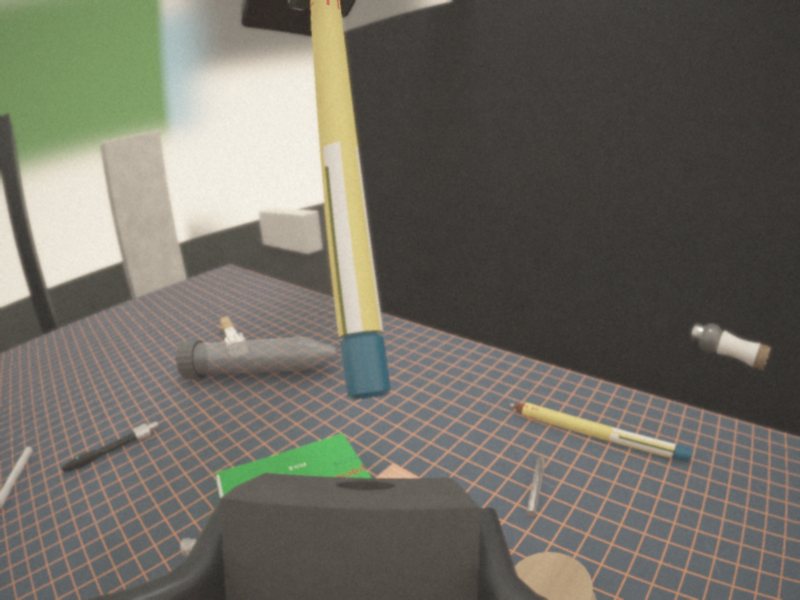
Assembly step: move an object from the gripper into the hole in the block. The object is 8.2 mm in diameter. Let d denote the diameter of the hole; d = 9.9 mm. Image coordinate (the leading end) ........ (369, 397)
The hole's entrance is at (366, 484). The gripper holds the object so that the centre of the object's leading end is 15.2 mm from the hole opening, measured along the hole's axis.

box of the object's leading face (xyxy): [353, 395, 386, 400]
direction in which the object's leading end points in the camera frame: [0.15, 0.97, -0.21]
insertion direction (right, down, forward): [0.00, 0.97, -0.25]
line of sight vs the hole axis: 80°
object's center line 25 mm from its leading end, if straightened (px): (372, 266)
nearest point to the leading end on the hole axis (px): (366, 397)
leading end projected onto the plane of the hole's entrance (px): (369, 479)
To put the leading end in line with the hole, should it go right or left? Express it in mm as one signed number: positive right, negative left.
-0.5
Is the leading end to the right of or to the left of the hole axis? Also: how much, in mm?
0.5 mm right
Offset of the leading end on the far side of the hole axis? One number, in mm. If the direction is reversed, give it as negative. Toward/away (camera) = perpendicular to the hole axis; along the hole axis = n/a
+4.9
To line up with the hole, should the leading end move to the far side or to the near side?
near side
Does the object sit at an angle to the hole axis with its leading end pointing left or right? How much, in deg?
9° right
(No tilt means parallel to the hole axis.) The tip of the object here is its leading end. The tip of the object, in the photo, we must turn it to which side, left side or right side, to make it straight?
left
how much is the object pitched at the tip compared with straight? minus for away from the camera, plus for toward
-2°
